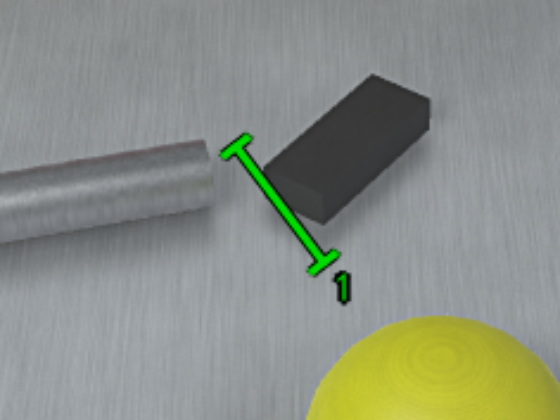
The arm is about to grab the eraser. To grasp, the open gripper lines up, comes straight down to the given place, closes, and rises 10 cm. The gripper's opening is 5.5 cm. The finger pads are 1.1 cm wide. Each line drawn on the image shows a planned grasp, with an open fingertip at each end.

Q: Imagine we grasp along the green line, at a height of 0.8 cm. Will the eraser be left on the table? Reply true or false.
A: true
